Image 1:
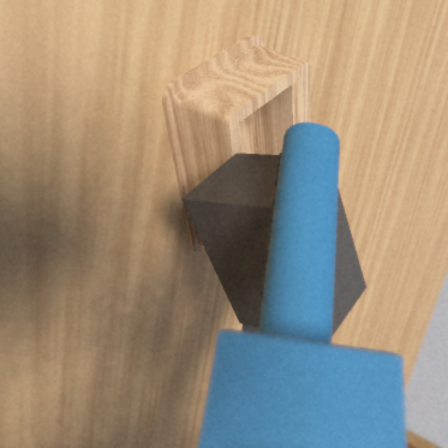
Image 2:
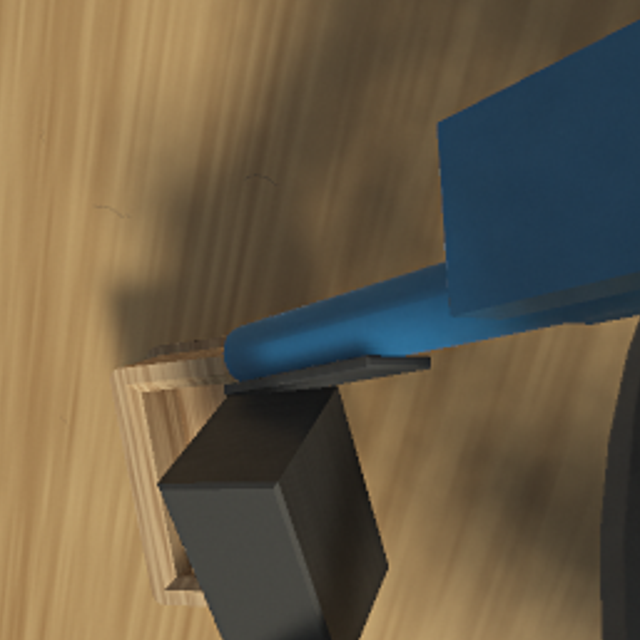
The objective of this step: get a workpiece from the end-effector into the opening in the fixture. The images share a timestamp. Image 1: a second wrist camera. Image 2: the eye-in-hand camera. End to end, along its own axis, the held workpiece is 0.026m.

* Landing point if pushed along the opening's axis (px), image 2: (324, 470)
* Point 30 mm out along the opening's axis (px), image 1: (378, 212)
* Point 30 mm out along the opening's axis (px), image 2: (112, 544)
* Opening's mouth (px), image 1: (276, 170)
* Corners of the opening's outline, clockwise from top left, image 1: (245, 126), (298, 86), (300, 203), (255, 246)
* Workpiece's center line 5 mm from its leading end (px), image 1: (252, 242)

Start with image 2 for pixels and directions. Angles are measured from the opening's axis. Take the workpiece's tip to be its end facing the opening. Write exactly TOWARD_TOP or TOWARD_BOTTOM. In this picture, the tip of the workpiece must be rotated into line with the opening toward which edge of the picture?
TOWARD_BOTTOM

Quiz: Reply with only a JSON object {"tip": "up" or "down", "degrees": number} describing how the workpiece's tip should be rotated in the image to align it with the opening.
{"tip": "down", "degrees": 19}
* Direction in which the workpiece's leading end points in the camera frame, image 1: [-0.87, -0.12, 0.48]

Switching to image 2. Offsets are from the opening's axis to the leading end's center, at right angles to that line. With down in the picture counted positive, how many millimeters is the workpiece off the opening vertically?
-7 mm

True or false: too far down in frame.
False
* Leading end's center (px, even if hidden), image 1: (235, 240)
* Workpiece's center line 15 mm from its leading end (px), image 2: (279, 536)
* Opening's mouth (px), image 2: (202, 487)
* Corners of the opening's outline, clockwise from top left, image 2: (135, 394), (236, 383), (270, 583), (171, 580)
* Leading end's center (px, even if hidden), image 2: (311, 480)
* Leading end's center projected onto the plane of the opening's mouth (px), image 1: (215, 230)

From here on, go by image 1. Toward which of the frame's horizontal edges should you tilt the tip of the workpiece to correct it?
Toward the top edge
